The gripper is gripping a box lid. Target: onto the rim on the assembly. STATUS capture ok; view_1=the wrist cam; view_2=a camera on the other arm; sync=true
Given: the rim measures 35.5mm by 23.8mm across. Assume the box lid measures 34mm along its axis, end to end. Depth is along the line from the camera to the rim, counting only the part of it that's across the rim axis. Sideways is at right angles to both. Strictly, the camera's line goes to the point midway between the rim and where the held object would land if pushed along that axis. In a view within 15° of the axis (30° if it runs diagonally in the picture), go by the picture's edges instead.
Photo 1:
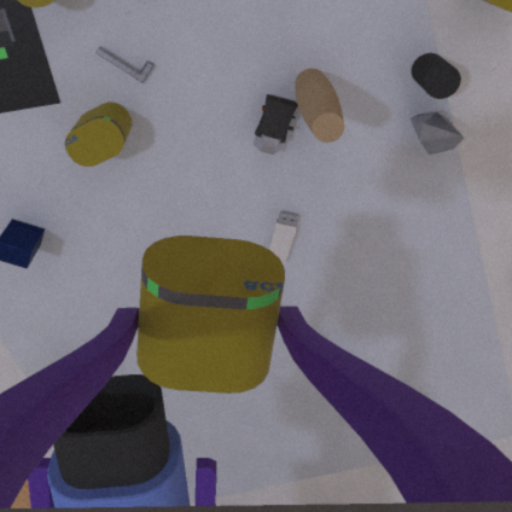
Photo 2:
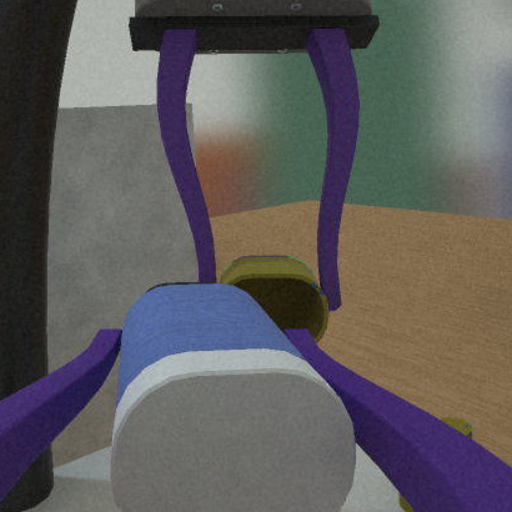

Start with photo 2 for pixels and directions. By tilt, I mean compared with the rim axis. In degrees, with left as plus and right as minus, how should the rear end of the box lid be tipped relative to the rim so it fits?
+10°
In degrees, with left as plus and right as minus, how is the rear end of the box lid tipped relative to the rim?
-10°
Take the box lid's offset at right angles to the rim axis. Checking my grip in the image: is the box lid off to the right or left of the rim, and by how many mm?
Right, 25.5 mm
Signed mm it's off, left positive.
-25.5 mm
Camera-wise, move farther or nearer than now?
Nearer
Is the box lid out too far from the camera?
Yes
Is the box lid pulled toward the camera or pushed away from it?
pushed
